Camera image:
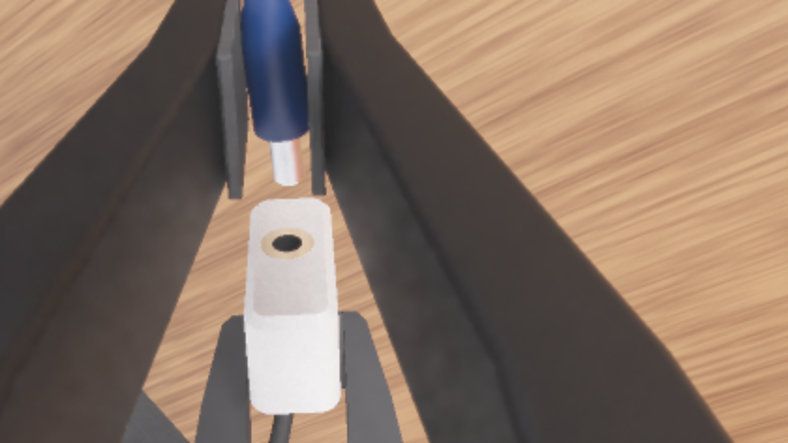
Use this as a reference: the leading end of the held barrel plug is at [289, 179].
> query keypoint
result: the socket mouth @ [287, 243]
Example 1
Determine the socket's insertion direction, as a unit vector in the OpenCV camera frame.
[0.04, 0.91, 0.41]
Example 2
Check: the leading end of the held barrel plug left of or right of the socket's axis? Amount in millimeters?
right, 1.1 mm
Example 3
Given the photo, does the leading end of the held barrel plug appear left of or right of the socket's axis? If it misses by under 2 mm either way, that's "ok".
ok
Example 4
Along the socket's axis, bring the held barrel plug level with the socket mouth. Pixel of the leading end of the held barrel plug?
[294, 266]
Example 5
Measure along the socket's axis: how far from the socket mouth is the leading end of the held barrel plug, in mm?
18.7 mm
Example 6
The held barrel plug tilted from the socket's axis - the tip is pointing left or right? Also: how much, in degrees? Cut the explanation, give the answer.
right, 3.9 degrees
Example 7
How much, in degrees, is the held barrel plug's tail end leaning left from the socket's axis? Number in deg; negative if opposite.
+3.9
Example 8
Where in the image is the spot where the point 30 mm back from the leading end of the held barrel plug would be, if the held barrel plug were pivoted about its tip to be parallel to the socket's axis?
[281, 20]
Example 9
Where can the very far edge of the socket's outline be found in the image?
[286, 234]
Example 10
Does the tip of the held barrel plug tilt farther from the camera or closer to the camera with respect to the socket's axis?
farther
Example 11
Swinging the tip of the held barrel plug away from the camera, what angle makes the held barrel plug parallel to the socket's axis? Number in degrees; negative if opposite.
-3.2
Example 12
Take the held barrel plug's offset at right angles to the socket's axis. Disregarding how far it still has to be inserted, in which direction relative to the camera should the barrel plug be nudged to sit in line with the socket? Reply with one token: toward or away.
away
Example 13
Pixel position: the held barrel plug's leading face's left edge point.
[278, 180]
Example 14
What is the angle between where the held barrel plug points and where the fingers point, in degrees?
86.7 degrees
